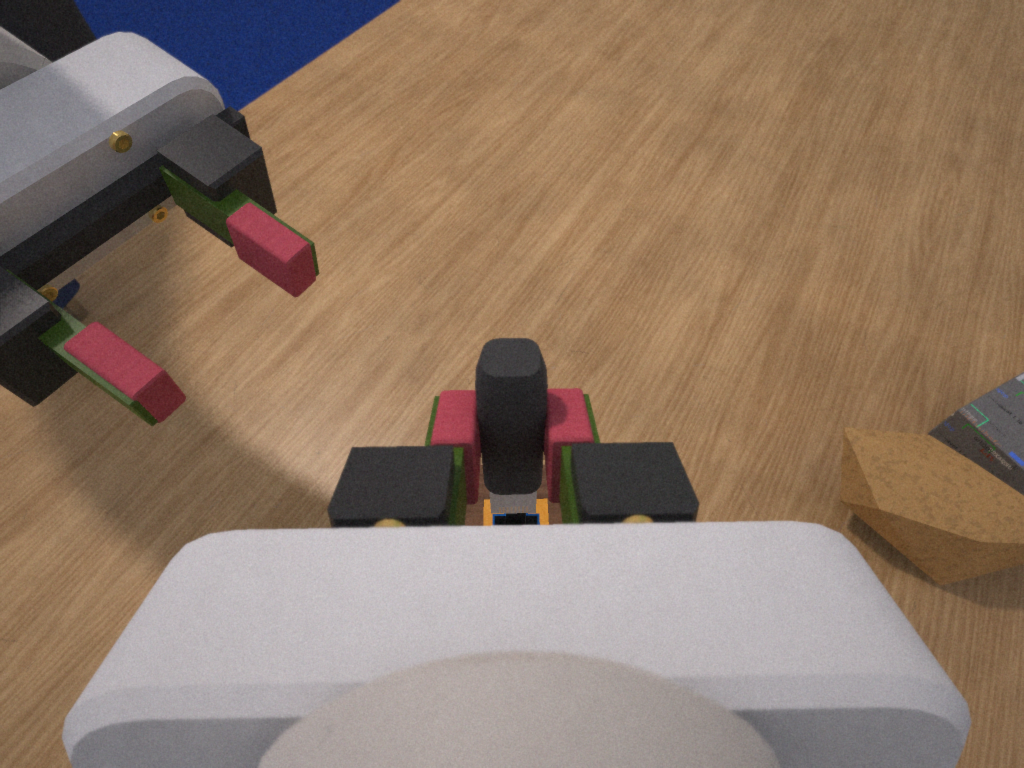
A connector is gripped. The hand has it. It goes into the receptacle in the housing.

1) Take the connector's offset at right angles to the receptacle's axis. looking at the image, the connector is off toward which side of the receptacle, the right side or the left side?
the left side
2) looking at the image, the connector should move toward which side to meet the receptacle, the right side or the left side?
the right side
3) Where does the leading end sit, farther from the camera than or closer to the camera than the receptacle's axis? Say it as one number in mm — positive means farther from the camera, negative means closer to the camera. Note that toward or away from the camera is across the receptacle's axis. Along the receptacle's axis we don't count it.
-0.2
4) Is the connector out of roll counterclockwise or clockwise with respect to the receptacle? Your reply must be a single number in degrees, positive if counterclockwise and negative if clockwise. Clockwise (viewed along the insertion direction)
0.2
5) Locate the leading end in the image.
(513, 502)
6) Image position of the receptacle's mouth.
(516, 527)
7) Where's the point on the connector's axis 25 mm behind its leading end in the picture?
(512, 450)
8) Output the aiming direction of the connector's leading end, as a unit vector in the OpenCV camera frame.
[0.01, 0.64, 0.77]
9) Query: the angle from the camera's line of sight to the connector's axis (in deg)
27.7
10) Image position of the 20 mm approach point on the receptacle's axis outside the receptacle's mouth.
(515, 493)
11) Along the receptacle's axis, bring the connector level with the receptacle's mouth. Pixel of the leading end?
(513, 528)
